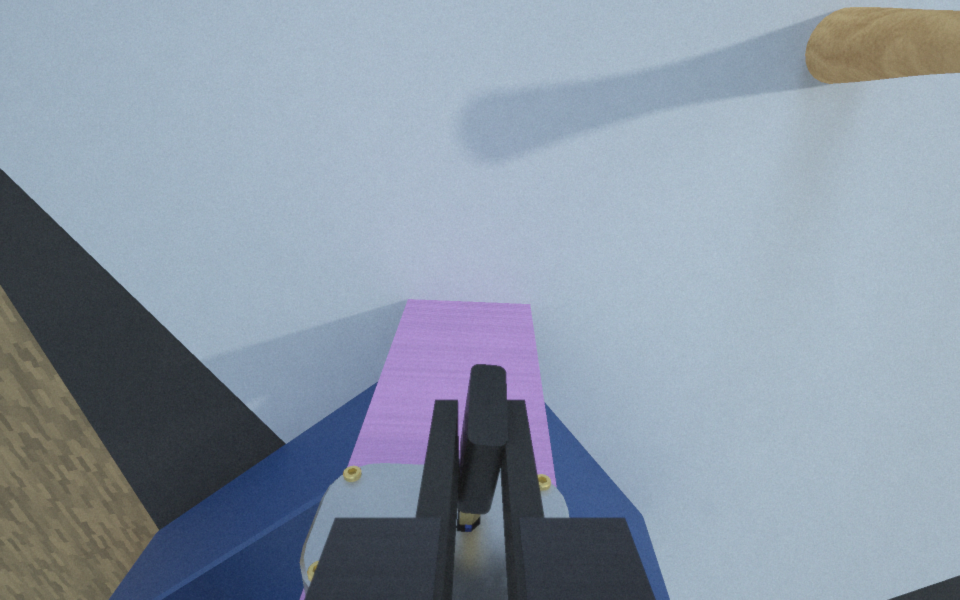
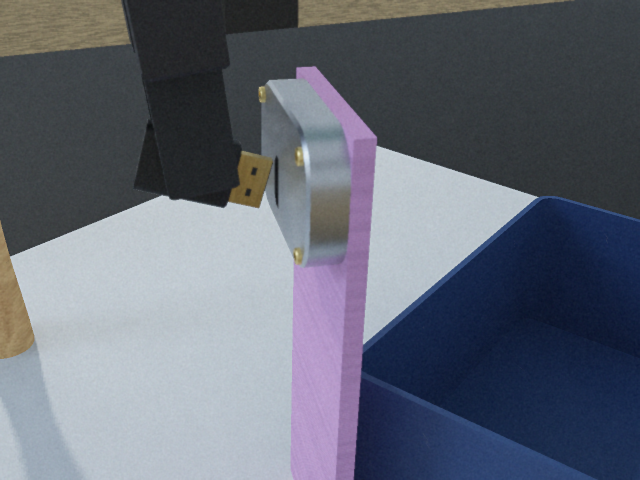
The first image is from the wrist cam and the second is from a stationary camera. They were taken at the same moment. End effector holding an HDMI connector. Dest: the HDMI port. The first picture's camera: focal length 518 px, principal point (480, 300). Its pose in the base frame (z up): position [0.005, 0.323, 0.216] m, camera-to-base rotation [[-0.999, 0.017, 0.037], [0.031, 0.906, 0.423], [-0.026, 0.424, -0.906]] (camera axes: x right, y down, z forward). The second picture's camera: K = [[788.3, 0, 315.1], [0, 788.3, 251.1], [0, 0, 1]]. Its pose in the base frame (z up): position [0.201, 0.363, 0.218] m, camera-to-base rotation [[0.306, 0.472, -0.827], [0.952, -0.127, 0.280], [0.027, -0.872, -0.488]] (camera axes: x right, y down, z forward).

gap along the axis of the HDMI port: 3.0 mm
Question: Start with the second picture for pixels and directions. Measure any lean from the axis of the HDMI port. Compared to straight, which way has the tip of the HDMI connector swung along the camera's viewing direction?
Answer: Away from the camera
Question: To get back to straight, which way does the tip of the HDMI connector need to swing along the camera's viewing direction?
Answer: Toward the camera
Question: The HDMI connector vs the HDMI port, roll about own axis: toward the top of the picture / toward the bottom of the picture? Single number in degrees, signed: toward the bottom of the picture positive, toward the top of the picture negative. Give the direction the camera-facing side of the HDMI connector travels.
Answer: -1
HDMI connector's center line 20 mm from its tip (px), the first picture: (480, 444)
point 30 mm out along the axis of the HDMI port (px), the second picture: (164, 189)
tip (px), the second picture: (265, 182)
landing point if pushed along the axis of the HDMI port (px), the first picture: (470, 504)
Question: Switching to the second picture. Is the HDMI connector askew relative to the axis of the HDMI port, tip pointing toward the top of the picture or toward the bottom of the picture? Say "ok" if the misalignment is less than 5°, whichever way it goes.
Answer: down
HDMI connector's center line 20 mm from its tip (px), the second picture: (192, 166)
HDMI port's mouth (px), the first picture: (469, 505)
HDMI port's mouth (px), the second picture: (276, 180)
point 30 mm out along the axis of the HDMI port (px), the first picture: (473, 396)
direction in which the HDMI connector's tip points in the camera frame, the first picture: [-0.11, 0.75, 0.66]
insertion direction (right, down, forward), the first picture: [-0.03, 0.90, 0.42]
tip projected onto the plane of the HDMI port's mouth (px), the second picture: (276, 181)
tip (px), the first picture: (470, 494)
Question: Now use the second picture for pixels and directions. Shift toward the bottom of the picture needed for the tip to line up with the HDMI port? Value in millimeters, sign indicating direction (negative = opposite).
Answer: -0.2
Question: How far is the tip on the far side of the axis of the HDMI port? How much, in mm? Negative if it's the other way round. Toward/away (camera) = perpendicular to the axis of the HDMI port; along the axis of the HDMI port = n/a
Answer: 0.2
